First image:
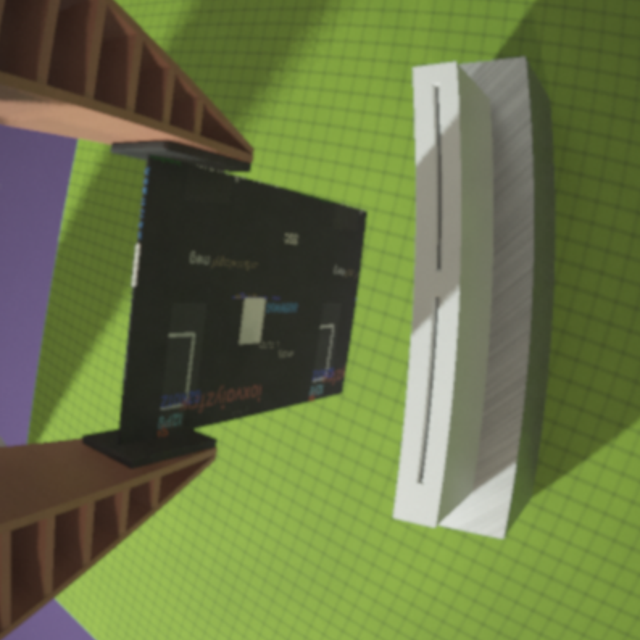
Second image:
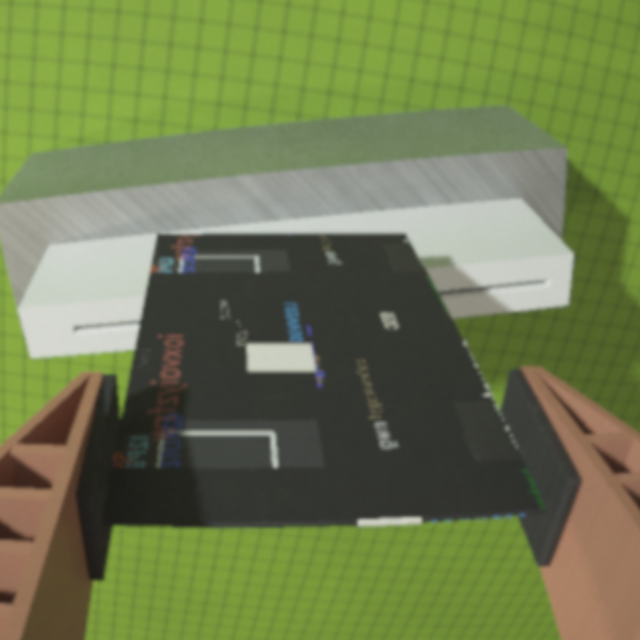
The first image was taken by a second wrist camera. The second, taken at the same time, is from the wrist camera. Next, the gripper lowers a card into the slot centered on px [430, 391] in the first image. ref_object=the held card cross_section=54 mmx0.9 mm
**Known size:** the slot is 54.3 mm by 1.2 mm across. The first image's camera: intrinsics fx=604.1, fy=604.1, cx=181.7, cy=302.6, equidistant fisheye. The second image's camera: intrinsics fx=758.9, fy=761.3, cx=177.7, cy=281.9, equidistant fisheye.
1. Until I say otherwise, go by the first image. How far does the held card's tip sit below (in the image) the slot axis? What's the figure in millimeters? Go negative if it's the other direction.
-28.5

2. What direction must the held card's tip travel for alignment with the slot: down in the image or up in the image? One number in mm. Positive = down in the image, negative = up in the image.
+28.5

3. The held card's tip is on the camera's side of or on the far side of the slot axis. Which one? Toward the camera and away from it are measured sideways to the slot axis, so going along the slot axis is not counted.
Far side

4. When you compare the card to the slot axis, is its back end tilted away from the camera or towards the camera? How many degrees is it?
0°

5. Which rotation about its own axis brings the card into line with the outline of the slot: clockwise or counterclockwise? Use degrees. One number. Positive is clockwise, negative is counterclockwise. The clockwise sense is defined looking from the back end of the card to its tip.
-6

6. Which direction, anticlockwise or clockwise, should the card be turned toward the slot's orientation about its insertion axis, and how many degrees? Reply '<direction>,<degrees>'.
anticlockwise,6
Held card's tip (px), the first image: (355, 303)
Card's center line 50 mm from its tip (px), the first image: (252, 303)
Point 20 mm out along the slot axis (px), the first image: (403, 401)
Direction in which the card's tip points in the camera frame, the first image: [0.69, 0.00, 0.72]
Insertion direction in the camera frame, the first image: [0.69, 0.00, 0.72]
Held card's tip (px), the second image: (282, 234)
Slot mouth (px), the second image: (186, 319)
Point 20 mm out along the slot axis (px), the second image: (182, 365)
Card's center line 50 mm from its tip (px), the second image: (305, 360)
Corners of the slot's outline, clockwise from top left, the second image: (79, 327), (296, 307), (296, 311), (80, 331)
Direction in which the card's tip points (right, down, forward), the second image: [0.05, -0.45, 0.89]
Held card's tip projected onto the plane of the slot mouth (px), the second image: (280, 221)
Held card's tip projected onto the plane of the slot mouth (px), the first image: (366, 303)

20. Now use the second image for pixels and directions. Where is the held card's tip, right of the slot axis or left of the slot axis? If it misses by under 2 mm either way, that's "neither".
Right

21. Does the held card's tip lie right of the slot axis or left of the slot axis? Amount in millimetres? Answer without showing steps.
Right, 22.2 mm
